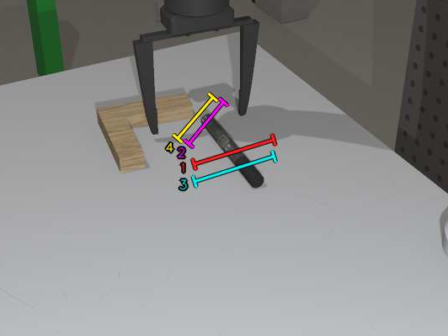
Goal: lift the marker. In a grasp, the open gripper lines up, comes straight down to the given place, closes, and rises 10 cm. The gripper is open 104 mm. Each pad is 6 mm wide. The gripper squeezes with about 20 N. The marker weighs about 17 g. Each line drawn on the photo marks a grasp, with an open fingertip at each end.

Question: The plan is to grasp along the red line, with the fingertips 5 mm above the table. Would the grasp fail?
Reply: No
